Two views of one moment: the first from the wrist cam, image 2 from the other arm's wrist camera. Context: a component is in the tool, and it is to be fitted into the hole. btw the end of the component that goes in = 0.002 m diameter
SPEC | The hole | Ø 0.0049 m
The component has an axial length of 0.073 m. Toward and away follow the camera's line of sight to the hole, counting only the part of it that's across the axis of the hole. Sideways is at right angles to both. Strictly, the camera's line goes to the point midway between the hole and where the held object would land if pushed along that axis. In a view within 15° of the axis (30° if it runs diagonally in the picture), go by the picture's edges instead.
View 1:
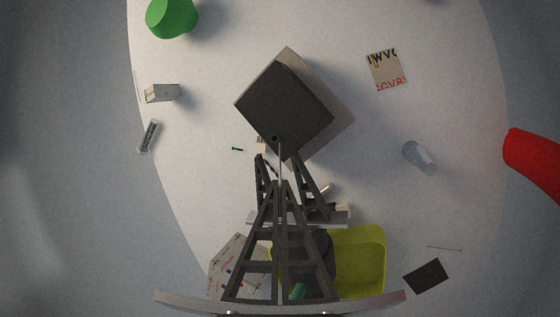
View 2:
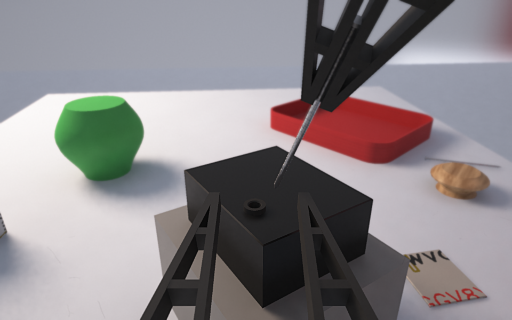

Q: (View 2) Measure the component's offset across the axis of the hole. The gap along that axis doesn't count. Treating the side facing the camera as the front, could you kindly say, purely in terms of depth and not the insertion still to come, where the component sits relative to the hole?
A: In front of it

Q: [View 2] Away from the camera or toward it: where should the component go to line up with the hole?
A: Away from it

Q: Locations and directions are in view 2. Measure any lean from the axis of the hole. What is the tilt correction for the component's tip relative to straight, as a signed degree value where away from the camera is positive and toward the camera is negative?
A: -26.8°

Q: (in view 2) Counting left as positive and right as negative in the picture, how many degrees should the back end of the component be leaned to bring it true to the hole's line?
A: 13.7°

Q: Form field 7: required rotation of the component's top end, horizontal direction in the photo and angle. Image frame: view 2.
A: Left, 13.7°
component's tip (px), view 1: (280, 141)
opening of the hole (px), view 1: (274, 138)
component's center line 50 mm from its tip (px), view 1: (280, 188)
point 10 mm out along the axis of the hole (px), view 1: (270, 141)
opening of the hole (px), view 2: (254, 204)
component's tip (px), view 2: (274, 188)
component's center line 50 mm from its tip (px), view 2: (321, 92)
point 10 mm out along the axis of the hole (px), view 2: (254, 182)
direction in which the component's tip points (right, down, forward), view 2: [-0.23, 0.60, 0.76]
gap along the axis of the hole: 8 mm
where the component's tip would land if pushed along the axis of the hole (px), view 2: (274, 206)
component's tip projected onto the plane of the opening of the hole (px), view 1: (283, 139)

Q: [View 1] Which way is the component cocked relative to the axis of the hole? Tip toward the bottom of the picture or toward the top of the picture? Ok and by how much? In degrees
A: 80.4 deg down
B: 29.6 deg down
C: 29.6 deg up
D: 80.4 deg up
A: C

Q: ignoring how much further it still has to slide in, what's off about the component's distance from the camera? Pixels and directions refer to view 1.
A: it's too close

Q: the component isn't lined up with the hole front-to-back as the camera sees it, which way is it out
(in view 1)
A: forward, toward the camera
